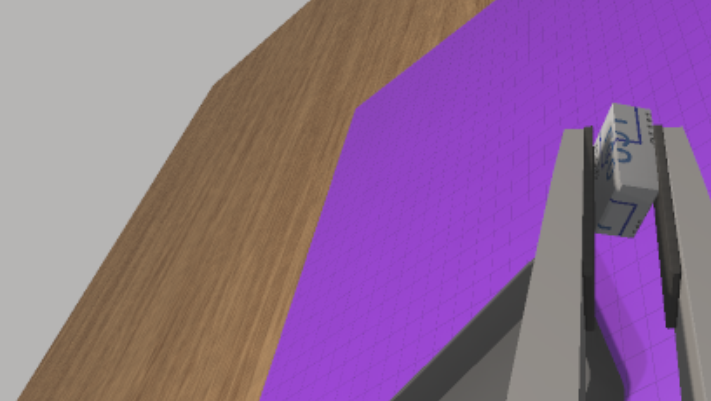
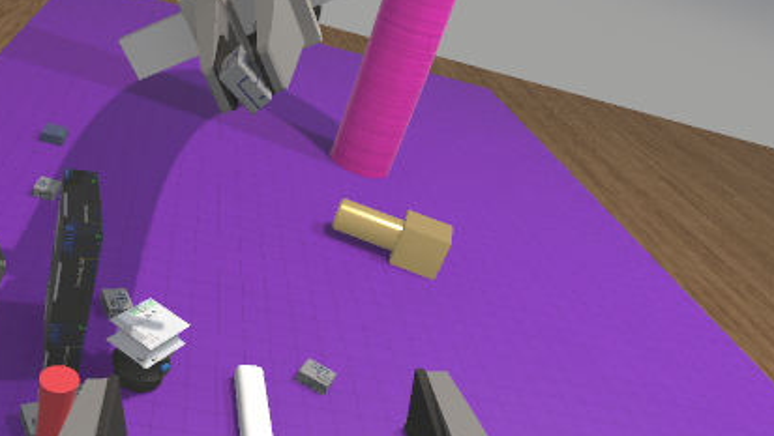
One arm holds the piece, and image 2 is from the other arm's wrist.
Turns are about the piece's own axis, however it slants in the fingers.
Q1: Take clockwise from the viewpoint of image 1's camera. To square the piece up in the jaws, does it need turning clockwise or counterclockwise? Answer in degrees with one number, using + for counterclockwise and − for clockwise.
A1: +18

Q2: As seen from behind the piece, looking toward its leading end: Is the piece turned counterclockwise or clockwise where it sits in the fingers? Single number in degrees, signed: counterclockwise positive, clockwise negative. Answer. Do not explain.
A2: -18

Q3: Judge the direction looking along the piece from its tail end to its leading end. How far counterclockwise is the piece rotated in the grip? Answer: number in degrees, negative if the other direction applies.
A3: -18

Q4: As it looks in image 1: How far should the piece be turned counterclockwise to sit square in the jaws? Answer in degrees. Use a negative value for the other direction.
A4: +18
